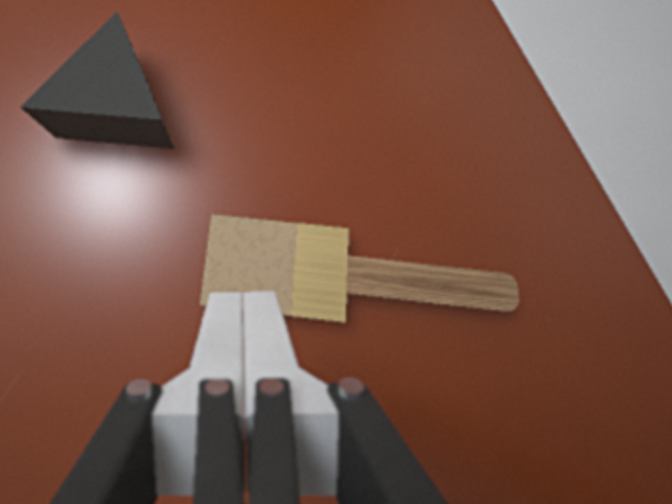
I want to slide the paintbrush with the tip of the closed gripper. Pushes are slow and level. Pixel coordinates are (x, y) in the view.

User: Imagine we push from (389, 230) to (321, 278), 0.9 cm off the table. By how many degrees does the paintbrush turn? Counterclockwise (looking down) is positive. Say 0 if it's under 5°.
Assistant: 0

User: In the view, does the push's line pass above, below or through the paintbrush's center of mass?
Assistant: Through it
